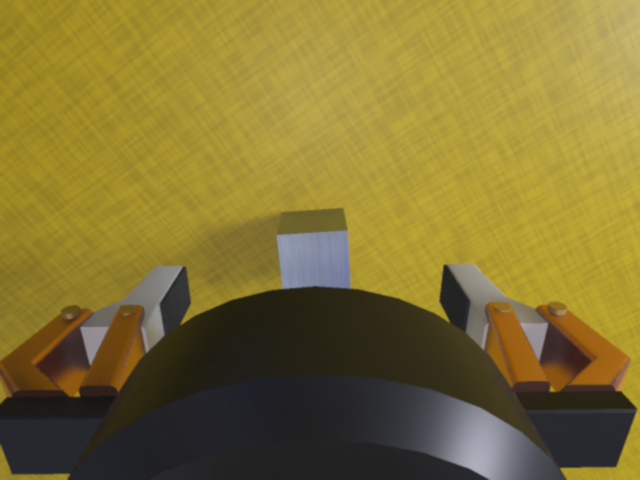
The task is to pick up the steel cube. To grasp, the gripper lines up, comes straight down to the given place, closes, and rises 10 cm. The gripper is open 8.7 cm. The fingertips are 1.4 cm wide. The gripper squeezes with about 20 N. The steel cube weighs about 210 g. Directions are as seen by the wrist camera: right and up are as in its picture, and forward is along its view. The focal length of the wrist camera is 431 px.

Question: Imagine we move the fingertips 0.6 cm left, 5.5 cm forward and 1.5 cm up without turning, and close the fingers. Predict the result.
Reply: It's held firmly, and lifts cleanly.

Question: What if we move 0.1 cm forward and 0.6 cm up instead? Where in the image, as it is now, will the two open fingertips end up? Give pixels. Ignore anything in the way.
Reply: (189, 267) and (440, 265)

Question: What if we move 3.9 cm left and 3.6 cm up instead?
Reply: (76, 179) and (329, 178)
